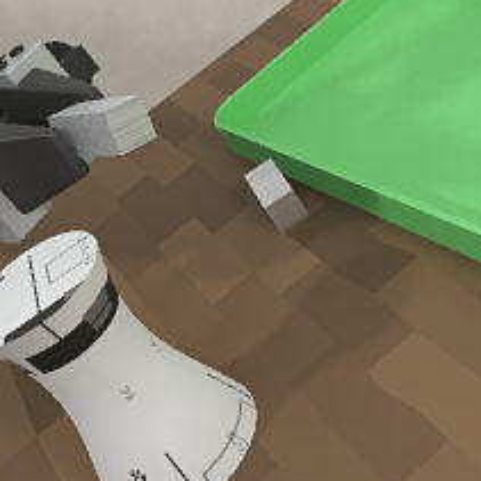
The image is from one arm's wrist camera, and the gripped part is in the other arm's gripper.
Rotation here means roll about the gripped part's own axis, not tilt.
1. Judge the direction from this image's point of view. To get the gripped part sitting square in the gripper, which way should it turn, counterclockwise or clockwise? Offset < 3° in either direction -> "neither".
Counterclockwise

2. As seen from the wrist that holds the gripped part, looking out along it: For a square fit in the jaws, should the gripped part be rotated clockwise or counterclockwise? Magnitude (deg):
Clockwise, 18°

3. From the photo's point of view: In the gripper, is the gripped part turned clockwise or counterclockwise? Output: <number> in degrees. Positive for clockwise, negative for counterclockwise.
18

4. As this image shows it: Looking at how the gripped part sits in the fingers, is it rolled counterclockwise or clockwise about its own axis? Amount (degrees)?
Clockwise, 18°
